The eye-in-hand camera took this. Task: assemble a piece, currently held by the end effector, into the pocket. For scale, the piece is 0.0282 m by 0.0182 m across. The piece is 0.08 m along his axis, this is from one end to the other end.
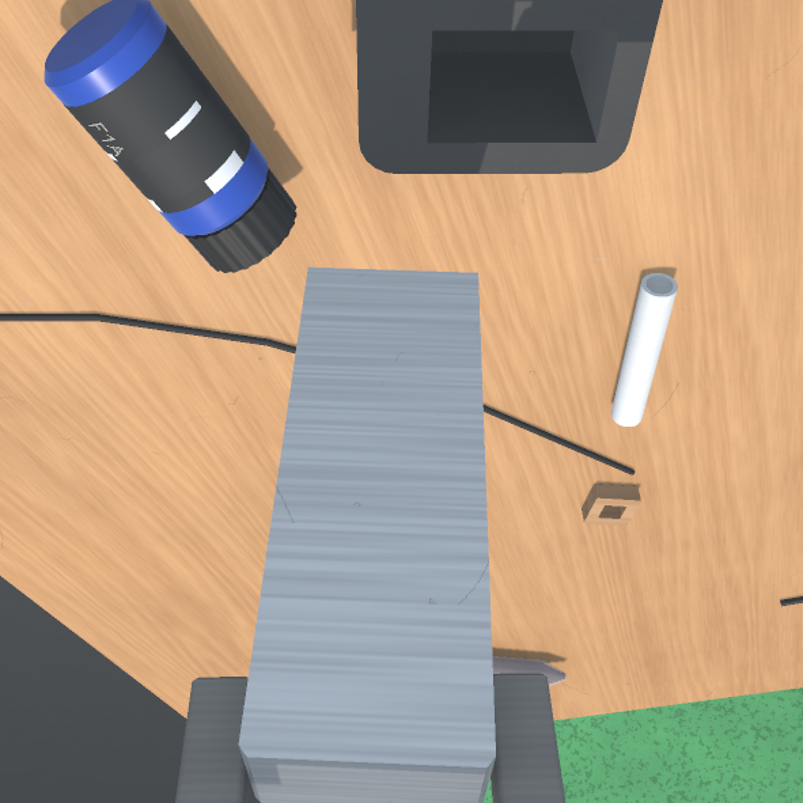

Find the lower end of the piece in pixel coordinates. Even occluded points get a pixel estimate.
x=392, y=305
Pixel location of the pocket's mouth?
x=518, y=89
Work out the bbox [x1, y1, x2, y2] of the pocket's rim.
[427, 30, 620, 143]
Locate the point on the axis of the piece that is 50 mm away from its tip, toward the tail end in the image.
x=379, y=559
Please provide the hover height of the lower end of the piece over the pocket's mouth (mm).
36.6 mm
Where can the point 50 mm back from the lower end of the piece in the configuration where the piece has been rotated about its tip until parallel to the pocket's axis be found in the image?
x=399, y=559
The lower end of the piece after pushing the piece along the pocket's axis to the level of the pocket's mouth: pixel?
x=389, y=178
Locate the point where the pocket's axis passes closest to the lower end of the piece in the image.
x=544, y=215
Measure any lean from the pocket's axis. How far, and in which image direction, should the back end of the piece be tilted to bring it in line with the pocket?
3° to the right
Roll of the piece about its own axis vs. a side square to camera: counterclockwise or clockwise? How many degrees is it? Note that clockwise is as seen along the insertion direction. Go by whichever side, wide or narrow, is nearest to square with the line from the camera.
counterclockwise, 2 degrees
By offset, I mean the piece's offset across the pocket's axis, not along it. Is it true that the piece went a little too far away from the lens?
Yes
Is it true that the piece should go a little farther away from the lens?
No
